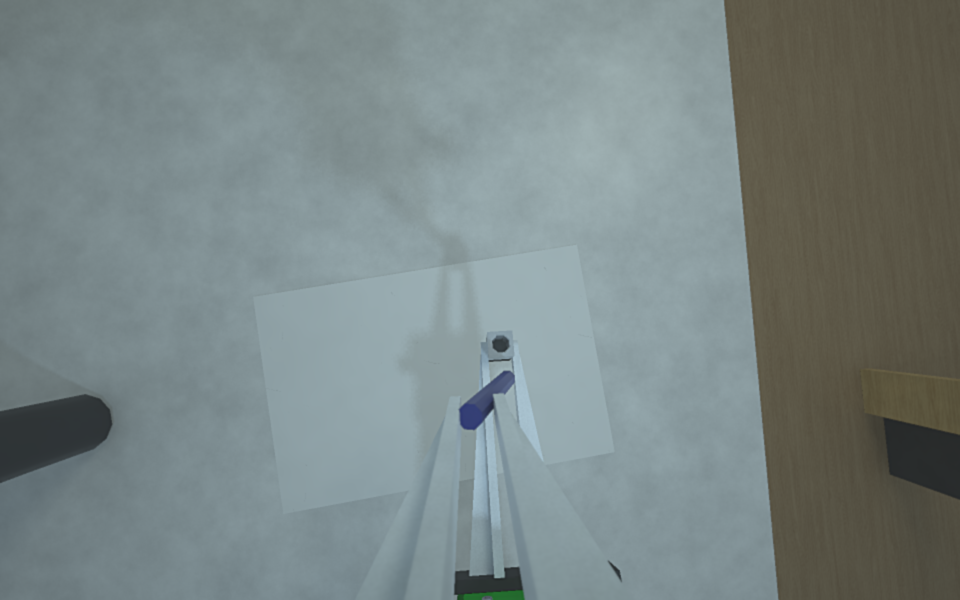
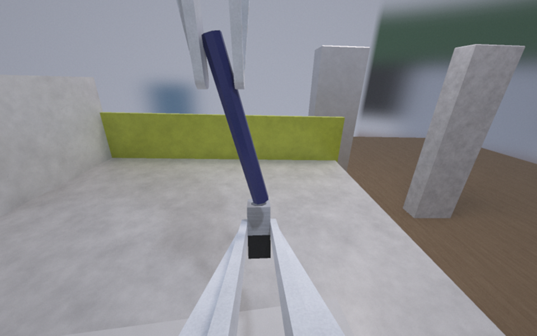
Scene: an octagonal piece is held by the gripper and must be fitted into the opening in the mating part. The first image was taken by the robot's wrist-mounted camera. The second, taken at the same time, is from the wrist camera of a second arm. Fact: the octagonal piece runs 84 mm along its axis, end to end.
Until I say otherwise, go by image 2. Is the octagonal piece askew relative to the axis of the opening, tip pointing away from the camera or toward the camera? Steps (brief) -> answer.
If it were straight, the octagonal piece would be seen about 70° from end-on
It's seen about 60° from end-on
Its tail end leans 70 - 60 = 10° toward the camera, so its tip points away from the camera
Answer: away
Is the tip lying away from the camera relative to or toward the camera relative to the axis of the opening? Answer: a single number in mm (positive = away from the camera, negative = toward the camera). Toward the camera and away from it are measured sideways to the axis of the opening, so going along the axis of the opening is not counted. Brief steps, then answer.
Tip at [261, 199], opening at [258, 202]
Gap along the axis ≈ 10.0 mm
Pushed straight in, it lands at [261, 215]
Its miss has a component of 13.0 px toward the camera
Scale that way ≈ 0.62 px/mm
Offset = 13.0 / 0.62 = 21.0 mm
Answer: -21.0
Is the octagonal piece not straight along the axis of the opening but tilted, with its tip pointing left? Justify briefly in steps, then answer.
Tip at [261, 199]
50 mm back along its center line: [234, 113]
If it were straight, that would be at [259, 109]
The difference has a component of 24.2 px left
At about 1.98 px/mm, that's 24.2 / 1.98 = 12.2 mm
Its tail end leans asin(12.2 / 50) = 14° that way, so its tip points right
Answer: no
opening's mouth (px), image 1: [500, 343]
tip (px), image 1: [507, 378]
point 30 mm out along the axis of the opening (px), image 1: [504, 336]
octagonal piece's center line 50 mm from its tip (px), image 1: [489, 396]
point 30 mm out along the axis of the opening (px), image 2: [257, 159]
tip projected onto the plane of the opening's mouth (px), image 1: [506, 379]
